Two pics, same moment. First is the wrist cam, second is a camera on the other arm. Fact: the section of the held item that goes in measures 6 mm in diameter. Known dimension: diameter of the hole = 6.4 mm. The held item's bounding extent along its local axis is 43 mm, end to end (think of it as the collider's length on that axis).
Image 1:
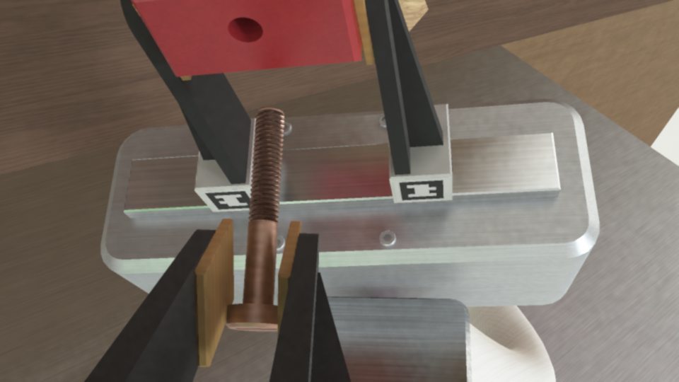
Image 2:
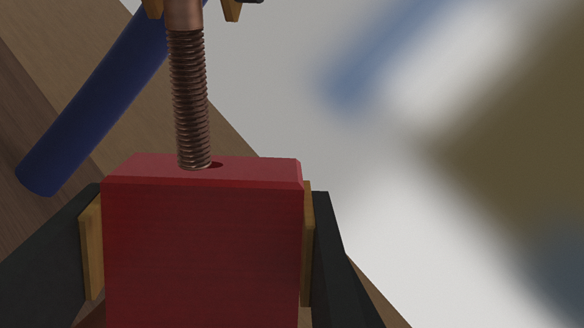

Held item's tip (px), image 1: (270, 112)
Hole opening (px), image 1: (245, 30)
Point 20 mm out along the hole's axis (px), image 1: (233, 120)
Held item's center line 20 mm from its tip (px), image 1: (264, 206)
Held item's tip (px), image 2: (194, 163)
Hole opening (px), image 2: (207, 164)
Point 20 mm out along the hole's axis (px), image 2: (208, 67)
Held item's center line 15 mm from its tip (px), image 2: (188, 79)
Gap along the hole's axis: 5 mm
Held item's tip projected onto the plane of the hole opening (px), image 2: (194, 190)
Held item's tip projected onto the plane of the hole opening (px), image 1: (272, 94)
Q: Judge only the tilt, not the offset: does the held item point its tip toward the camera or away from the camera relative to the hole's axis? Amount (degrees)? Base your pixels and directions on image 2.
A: 11.6° away
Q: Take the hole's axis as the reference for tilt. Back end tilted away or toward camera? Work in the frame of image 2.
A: toward
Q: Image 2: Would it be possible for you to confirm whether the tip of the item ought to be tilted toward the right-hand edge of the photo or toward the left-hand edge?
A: It ought to be tilted toward the left-hand edge.
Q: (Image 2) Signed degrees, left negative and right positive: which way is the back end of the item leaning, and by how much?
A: -3.6°
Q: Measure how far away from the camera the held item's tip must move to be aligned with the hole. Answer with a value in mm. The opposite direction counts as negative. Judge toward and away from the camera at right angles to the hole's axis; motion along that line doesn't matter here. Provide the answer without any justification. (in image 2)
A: 19
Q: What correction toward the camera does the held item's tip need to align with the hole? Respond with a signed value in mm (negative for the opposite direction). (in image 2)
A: -19
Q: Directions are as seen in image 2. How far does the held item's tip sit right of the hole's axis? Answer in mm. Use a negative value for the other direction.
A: -2
